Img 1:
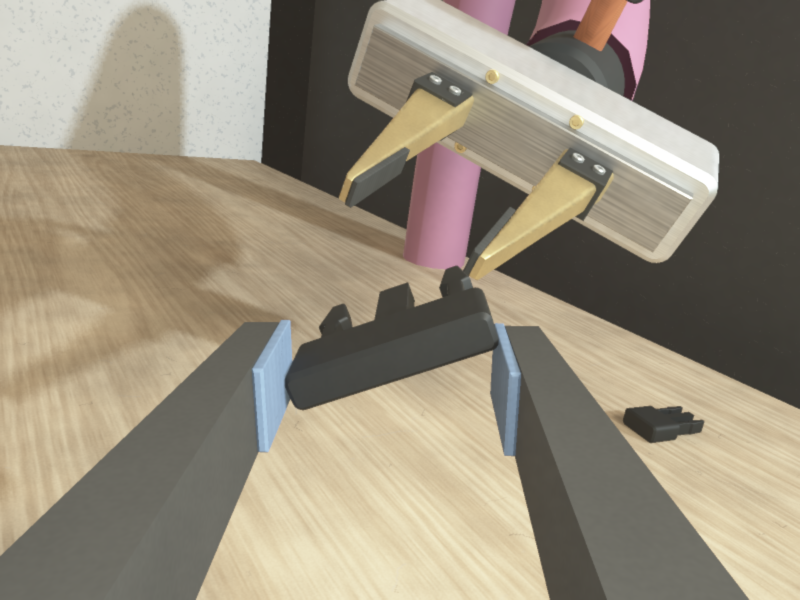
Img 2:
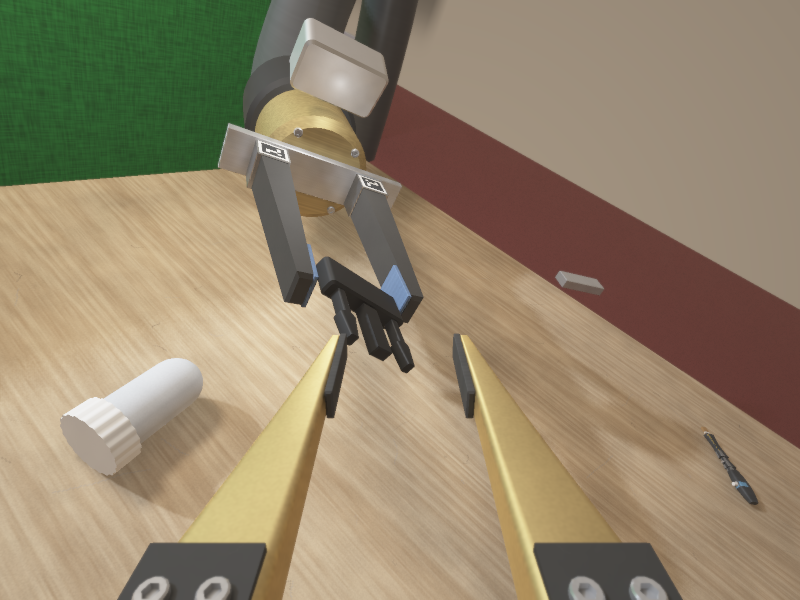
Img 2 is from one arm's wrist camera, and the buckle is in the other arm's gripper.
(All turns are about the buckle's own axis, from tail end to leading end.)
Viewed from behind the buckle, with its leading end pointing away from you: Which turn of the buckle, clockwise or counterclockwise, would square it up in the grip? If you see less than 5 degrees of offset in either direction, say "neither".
clockwise
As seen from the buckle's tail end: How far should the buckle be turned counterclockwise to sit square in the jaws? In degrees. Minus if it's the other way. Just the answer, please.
-20
